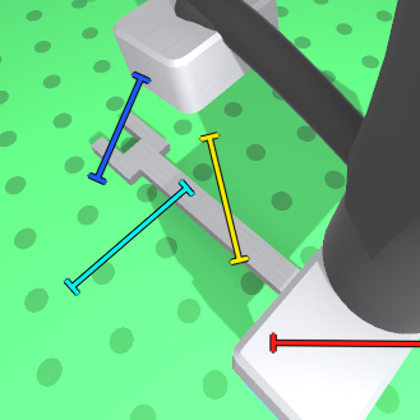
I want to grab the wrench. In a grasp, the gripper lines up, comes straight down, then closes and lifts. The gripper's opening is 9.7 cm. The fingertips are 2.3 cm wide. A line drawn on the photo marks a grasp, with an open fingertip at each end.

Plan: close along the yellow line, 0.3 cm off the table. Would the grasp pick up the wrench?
No
